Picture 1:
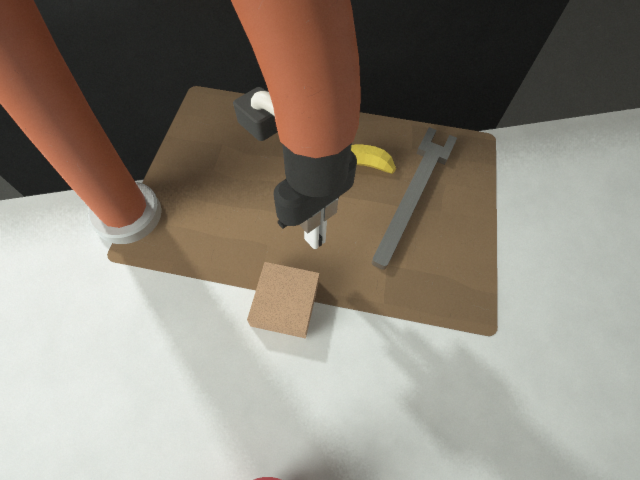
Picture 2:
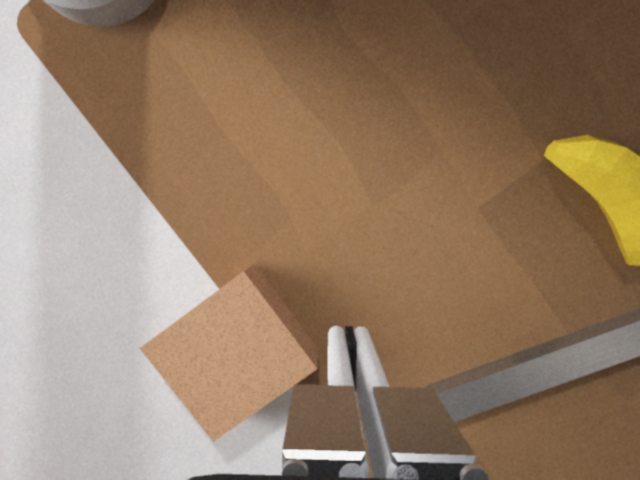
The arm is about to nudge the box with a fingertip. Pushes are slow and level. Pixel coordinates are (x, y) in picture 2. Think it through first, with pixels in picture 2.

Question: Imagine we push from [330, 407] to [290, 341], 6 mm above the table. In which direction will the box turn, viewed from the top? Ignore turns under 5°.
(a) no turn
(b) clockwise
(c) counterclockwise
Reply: Center of mass: [235, 348]
Looking along the push, its line passes 29 mm right of the center of mass.
Pushing on the right turns it counterclockwise.
Answer: c
